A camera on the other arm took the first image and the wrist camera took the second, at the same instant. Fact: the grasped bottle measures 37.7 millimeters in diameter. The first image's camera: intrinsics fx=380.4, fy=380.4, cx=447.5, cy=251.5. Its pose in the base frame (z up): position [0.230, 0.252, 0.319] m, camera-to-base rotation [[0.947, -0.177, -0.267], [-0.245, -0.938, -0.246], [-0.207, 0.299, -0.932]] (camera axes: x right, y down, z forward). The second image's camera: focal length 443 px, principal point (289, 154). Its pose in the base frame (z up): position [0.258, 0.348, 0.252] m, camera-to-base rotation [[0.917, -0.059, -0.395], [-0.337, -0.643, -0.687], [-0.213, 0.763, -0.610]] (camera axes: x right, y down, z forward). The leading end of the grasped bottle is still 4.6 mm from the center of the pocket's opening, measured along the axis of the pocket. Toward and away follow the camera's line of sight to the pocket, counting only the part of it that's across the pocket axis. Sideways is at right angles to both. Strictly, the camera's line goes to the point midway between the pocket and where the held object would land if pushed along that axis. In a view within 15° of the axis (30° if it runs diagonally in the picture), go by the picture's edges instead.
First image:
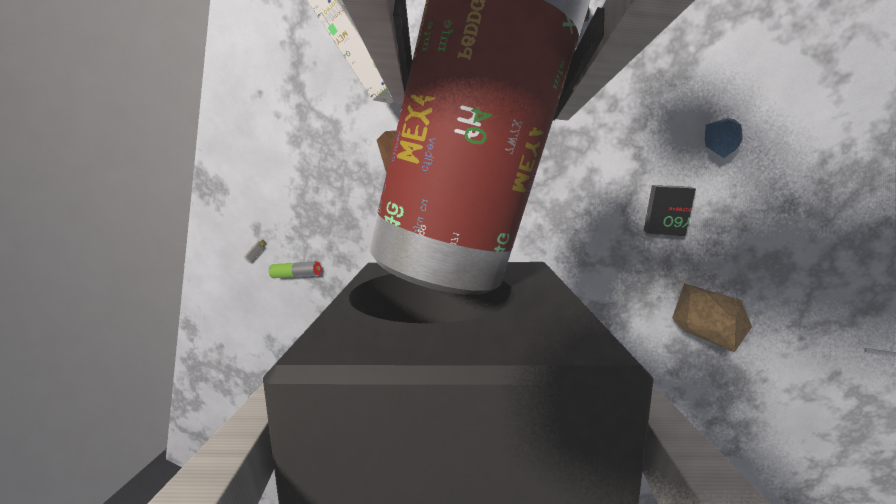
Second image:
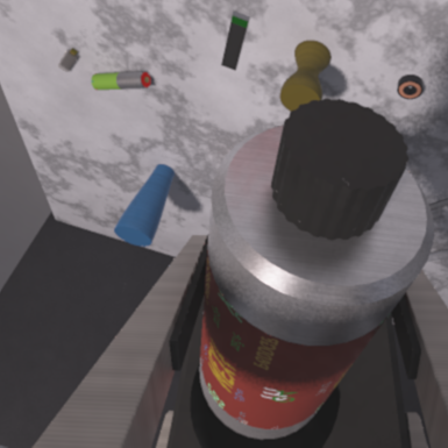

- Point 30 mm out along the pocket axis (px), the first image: (430, 178)

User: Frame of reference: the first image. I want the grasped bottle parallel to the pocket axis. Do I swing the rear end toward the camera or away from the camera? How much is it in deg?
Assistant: Away, 1°

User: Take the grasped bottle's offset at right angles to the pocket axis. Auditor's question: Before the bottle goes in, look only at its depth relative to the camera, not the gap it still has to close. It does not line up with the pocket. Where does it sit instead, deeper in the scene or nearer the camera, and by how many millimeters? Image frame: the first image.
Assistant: Deeper in the scene, 5 mm
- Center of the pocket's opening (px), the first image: (432, 290)
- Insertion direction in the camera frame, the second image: [0.10, 0.70, 0.70]
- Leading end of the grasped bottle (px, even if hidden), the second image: (264, 366)
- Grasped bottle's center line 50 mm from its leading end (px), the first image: (484, 86)
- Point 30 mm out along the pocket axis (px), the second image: (247, 347)
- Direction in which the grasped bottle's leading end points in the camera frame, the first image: [-0.26, 0.94, 0.22]
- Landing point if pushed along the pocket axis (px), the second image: (267, 371)
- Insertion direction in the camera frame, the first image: [0.01, 0.98, 0.22]
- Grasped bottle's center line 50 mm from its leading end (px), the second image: (294, 283)

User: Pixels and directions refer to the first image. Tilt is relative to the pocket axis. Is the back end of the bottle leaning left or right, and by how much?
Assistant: Right, 16°
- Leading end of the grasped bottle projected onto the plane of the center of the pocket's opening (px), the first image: (434, 285)
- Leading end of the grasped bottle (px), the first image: (434, 269)
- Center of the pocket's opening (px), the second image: (264, 388)

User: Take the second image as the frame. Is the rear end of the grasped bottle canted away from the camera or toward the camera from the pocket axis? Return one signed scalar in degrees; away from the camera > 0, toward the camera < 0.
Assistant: -7

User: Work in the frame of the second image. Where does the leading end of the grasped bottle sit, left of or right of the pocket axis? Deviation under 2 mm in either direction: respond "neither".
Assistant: Right

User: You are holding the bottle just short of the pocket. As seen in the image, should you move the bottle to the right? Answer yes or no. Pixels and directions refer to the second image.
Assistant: No
